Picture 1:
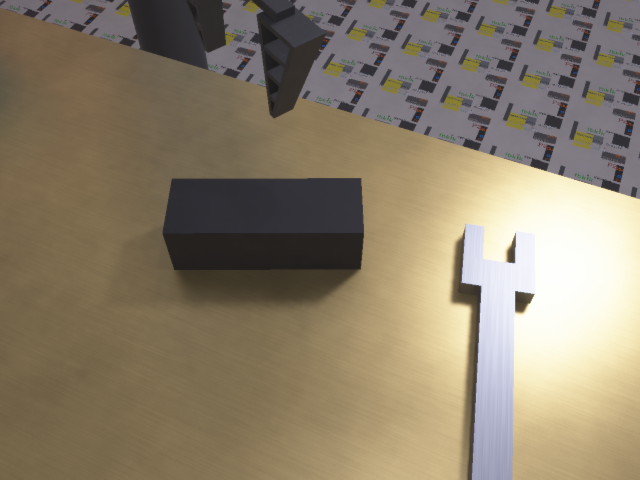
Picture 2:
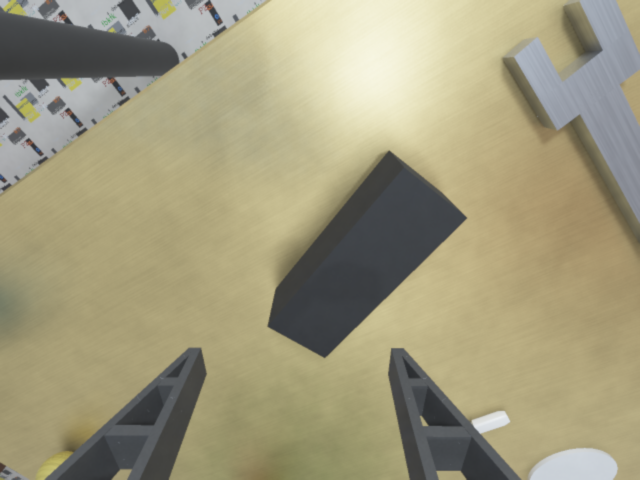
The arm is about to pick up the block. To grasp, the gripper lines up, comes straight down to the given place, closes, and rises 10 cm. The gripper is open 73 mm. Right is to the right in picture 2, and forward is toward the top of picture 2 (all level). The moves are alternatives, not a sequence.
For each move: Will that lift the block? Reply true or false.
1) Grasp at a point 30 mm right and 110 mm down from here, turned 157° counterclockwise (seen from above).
false
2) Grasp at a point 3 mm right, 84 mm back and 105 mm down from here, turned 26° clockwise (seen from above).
false
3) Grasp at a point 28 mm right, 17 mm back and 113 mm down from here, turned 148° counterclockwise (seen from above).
true
